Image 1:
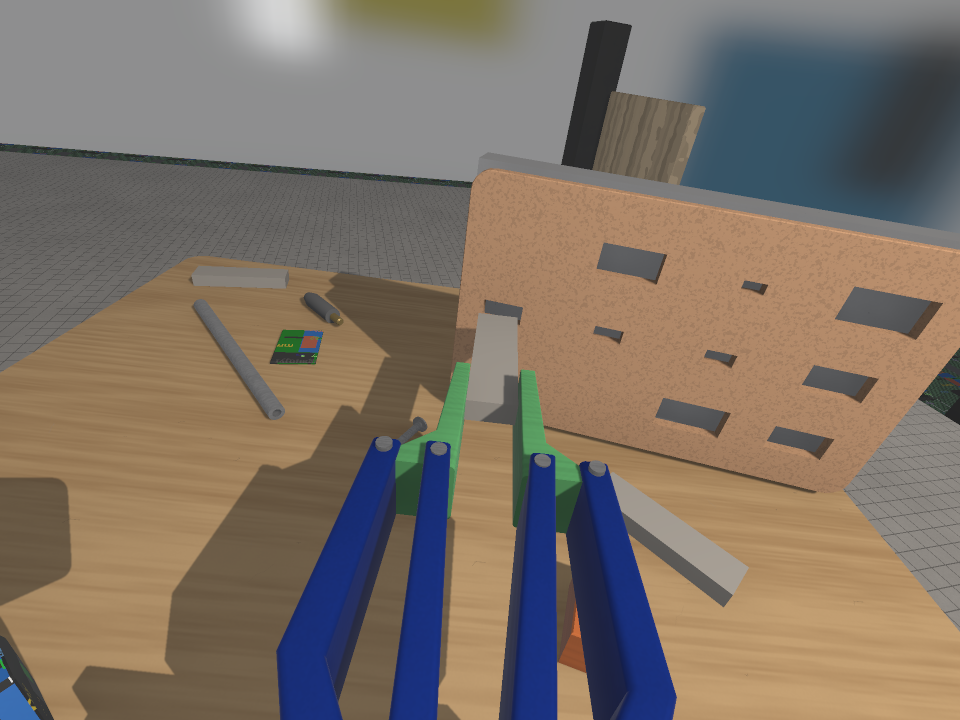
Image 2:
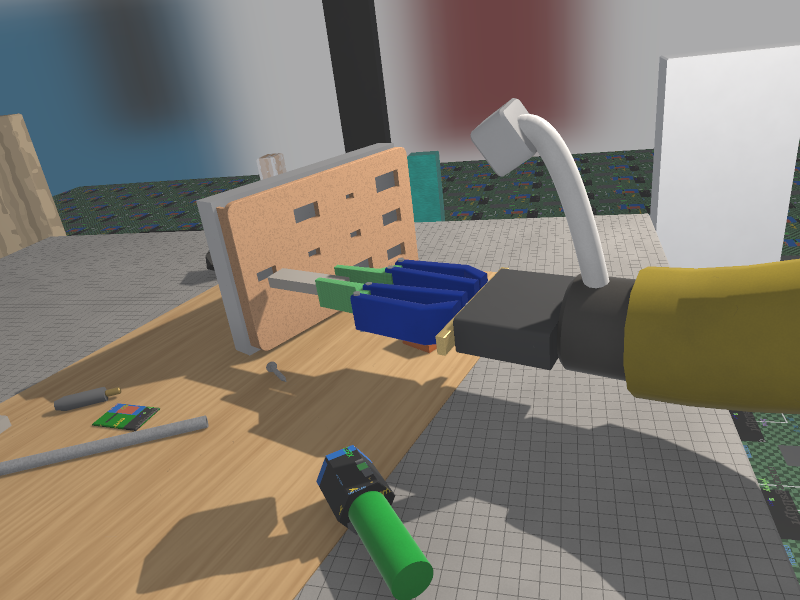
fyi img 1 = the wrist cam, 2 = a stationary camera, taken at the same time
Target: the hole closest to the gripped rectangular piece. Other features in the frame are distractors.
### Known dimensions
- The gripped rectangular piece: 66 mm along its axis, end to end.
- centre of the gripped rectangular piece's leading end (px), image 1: (496, 323)
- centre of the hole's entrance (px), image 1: (502, 312)
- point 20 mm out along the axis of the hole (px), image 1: (494, 330)
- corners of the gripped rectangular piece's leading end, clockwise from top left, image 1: (478, 313), (517, 317), (514, 333), (476, 329)
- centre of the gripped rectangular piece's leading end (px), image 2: (276, 277)
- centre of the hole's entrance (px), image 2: (267, 274)
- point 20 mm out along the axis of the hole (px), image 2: (283, 278)
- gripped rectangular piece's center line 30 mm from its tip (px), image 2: (305, 282)
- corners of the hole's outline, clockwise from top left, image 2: (256, 273), (275, 264), (277, 276), (259, 284)
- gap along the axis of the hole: 11.8 mm
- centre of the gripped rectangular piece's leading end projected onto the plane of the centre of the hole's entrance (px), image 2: (267, 275)
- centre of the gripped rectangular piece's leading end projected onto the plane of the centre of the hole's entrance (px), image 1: (501, 313)
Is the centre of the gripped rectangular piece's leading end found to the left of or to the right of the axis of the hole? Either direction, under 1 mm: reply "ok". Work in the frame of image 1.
ok
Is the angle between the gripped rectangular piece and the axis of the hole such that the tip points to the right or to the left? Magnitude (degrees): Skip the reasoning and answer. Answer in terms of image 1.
left, 9 degrees
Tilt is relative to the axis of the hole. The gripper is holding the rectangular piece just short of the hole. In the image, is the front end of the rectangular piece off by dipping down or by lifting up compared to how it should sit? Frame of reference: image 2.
down
